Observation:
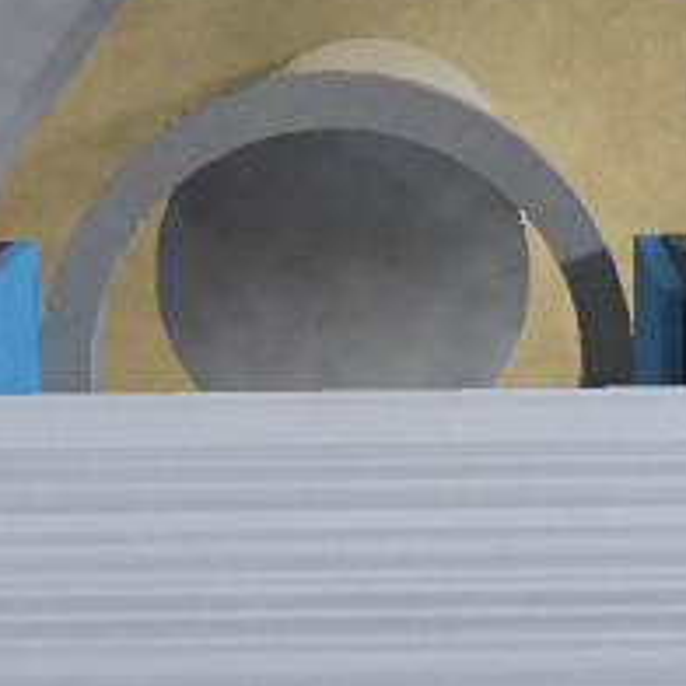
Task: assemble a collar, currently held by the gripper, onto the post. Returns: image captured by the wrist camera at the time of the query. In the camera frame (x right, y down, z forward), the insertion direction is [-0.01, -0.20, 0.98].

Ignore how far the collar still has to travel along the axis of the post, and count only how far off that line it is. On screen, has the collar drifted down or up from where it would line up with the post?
Down
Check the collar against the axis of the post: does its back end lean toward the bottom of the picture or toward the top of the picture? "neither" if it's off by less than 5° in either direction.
neither
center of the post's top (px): (342, 273)
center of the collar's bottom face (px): (340, 362)
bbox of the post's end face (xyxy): [155, 85, 530, 457]
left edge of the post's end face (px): (154, 274)
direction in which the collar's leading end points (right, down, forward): [-0.01, -0.20, 0.98]
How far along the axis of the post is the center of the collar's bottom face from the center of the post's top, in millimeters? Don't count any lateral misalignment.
Can't tell exactly when looking along the axis: about 0 to 10 mm. A side view would help.
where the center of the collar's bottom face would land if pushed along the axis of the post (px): (343, 350)
